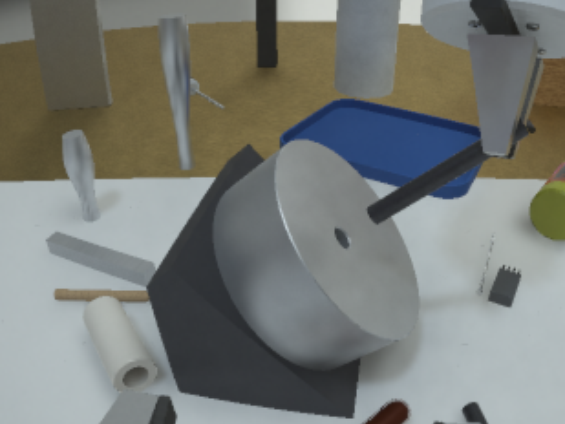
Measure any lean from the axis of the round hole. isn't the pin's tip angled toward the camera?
yes
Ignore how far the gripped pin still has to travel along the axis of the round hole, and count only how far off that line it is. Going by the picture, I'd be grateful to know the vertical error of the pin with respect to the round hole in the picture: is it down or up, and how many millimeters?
Up, 1.4 mm
